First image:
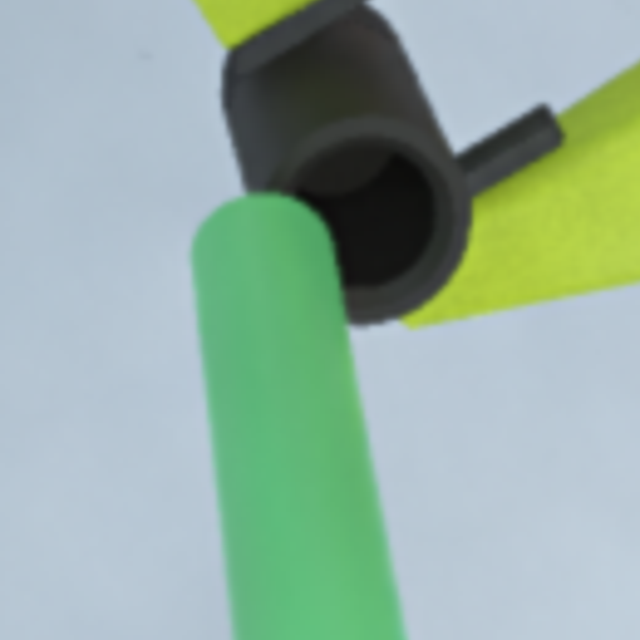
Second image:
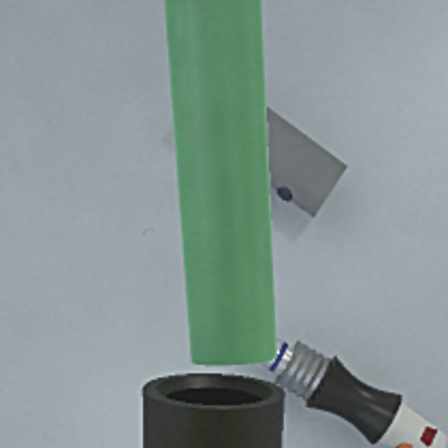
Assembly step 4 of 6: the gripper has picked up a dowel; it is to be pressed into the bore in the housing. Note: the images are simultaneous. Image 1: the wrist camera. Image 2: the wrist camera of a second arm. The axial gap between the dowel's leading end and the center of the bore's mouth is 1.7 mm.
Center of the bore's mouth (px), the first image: [366, 225]
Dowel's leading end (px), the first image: [261, 258]
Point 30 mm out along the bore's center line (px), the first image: [449, 454]
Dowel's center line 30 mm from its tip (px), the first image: [306, 553]
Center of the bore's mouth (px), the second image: [214, 389]
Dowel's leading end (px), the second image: [234, 359]
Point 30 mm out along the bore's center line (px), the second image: [223, 57]
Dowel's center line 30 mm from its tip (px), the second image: [215, 51]
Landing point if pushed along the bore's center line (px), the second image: [233, 374]
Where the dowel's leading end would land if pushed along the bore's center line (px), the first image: [258, 247]

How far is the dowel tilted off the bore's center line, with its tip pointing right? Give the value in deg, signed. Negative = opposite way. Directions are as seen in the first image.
4

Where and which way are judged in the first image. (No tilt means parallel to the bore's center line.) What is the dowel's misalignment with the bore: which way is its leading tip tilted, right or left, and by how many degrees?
Right, 4 degrees

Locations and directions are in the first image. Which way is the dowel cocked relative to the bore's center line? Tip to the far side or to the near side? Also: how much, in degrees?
Near side, 6°

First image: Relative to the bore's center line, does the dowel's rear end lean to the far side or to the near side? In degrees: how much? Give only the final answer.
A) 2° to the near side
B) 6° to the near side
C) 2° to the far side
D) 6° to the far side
D

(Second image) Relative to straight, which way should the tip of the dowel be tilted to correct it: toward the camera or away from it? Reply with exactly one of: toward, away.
away

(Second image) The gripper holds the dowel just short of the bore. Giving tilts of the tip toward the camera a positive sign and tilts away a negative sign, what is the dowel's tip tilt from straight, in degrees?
+5°
